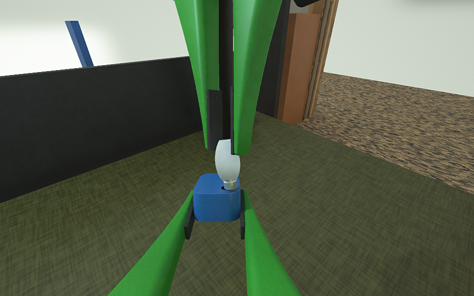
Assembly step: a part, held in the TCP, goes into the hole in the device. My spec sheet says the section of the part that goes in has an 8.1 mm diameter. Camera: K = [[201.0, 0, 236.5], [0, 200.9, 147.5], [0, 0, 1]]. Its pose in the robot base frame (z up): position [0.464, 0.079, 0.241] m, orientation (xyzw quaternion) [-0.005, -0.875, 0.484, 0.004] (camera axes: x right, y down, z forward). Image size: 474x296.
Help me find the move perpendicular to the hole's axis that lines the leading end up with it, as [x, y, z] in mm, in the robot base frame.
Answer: [2.1, -4.5, -1.9]

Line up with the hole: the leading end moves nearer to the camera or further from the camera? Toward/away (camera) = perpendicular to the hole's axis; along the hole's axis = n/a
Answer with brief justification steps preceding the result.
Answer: Leading end at (230, 187), hole at (227, 187)
Gap along the axis ≈ 1.8 mm
Pushed straight in, it lands at (230, 190)
Its miss has a component of 2.8 px nearer to the camera
Scale that way ≈ 0.56 px/mm
Offset = 2.8 / 0.56 = 5.0 mm
Answer: further

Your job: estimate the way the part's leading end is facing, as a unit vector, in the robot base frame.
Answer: [-0.08, 0.40, -0.91]

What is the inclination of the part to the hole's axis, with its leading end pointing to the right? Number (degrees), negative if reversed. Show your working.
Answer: Leading end at (230, 187)
30 mm back along its center line: (226, 141)
If it were straight, that would be at (230, 140)
The difference has a component of 4.1 px to the left
At about 1.64 px/mm, that's 4.1 / 1.64 = 2.5 mm
Its tail end leans asin(2.5 / 30) = 5° that way, so its leading end points to the right
Answer: 5

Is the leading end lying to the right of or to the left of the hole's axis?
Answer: right

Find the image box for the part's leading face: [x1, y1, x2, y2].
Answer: [224, 185, 236, 189]

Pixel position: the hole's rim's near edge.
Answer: (227, 190)

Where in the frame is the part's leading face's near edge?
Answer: (230, 189)

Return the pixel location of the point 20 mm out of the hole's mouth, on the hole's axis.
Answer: (227, 158)

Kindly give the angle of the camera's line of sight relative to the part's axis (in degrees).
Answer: 71°

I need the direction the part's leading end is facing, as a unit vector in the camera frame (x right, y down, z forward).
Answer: [0.09, 0.99, 0.14]
